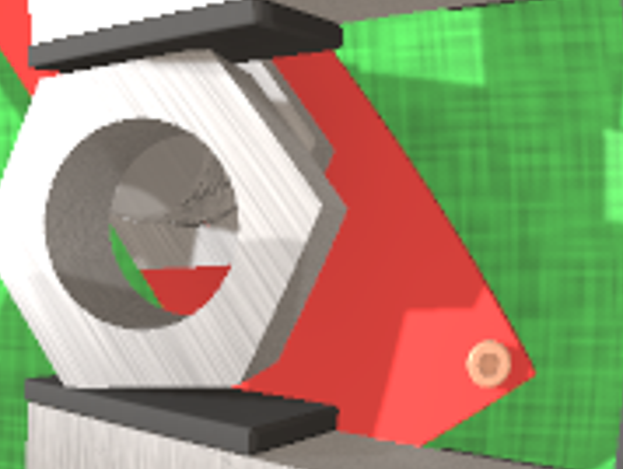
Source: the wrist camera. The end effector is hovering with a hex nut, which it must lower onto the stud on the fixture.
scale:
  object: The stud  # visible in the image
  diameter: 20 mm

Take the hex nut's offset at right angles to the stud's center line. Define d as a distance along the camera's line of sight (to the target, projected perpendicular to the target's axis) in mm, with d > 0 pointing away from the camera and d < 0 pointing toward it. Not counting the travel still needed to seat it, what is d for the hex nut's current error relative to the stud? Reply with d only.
-9.2
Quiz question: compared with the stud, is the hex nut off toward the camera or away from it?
Toward it
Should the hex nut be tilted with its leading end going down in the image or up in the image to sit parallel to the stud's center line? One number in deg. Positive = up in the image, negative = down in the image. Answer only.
0
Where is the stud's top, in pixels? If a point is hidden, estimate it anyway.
(135, 140)
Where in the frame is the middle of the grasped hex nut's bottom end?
(191, 224)
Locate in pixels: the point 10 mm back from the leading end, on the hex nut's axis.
(161, 224)
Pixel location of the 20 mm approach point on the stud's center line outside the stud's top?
(63, 124)
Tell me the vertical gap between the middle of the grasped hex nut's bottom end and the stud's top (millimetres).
2.5 mm
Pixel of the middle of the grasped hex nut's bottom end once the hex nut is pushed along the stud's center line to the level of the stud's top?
(197, 224)
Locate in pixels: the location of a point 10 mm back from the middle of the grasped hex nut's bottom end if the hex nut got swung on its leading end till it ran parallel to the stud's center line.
(161, 224)
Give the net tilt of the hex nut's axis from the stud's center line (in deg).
0 degrees
